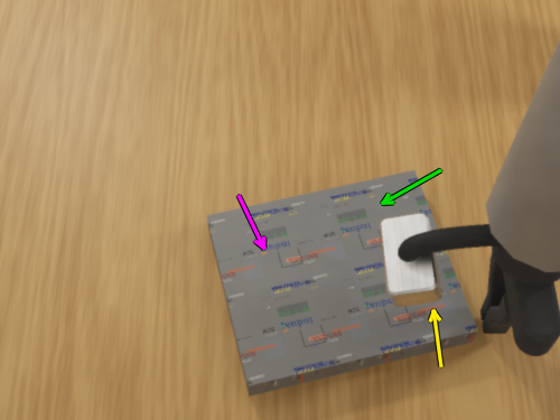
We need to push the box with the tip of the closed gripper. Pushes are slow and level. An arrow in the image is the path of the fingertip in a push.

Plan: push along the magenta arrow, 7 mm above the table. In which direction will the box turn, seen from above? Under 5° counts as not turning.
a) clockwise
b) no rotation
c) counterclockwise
c
